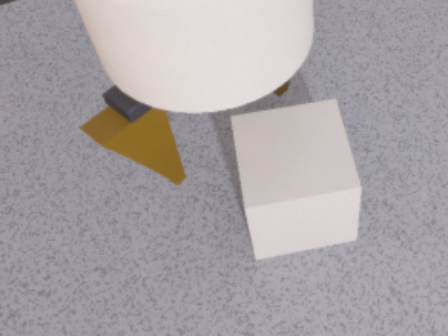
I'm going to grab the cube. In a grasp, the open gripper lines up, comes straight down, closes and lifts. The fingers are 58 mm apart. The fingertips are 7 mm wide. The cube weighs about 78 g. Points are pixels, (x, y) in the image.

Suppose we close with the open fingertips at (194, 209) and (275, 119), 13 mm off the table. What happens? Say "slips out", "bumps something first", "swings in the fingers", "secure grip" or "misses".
slips out
